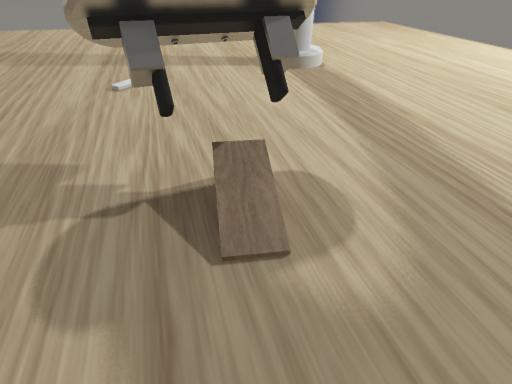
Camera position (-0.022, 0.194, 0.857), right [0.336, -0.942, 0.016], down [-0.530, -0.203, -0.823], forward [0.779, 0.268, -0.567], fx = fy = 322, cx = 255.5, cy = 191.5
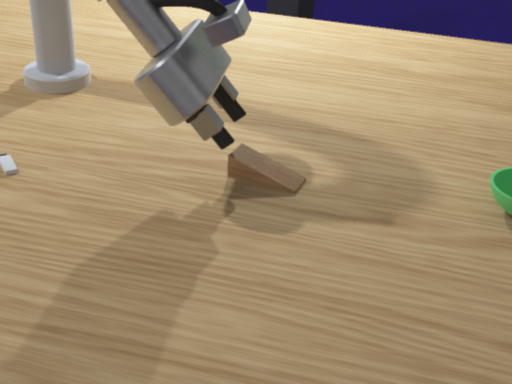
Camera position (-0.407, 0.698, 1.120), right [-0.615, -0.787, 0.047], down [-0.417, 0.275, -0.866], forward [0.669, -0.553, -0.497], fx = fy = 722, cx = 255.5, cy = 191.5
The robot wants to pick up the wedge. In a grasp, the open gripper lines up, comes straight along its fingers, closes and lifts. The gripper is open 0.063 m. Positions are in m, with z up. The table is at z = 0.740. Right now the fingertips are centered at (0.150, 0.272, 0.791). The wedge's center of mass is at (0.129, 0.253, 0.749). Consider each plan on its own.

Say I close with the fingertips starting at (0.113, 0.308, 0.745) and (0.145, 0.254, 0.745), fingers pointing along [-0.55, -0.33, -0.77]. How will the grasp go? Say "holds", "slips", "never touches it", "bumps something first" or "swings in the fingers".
bumps something first

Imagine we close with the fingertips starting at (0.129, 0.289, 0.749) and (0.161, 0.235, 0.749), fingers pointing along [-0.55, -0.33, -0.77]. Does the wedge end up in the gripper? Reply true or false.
true

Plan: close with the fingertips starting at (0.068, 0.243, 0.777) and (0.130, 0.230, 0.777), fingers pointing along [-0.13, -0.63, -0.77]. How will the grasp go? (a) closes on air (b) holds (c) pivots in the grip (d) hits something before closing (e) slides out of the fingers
a

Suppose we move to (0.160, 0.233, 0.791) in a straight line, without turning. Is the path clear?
Yes

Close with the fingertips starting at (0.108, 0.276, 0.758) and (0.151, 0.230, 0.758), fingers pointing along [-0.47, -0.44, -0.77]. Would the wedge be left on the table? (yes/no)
no

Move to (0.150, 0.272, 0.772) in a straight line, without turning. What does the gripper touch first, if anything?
Nothing

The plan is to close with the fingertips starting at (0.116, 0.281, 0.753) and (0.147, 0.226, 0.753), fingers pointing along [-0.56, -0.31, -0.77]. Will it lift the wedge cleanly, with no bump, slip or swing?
Yes

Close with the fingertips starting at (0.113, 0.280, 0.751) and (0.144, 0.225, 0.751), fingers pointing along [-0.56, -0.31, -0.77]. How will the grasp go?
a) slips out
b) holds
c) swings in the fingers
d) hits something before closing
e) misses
b

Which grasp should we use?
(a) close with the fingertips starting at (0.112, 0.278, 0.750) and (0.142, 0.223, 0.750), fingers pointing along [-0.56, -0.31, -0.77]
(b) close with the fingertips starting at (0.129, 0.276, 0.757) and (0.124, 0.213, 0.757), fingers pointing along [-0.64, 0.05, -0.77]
(a)
